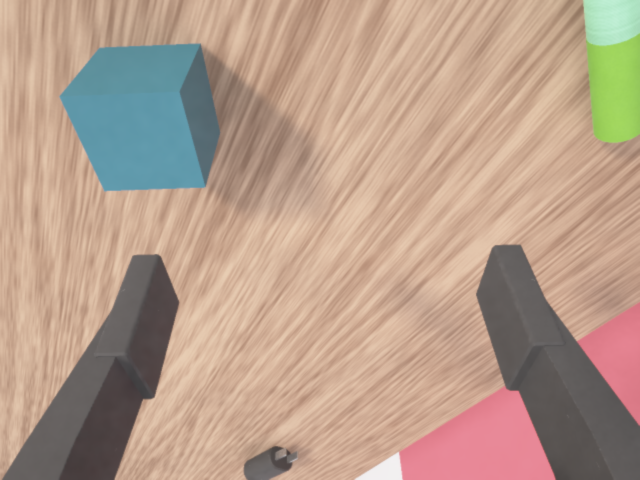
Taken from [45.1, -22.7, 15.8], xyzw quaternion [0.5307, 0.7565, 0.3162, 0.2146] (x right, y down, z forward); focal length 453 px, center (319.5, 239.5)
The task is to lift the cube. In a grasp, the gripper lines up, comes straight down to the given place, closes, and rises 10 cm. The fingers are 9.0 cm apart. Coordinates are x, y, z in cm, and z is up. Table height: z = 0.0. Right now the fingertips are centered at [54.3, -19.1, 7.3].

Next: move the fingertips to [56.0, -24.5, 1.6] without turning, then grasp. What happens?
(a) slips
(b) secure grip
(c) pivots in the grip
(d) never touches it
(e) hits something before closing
b

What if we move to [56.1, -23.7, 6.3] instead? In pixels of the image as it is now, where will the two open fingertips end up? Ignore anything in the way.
[16, 256] and [311, 248]

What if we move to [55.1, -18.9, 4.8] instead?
[189, 240] and [455, 232]

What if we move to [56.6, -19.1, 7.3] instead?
[162, 321] and [442, 314]
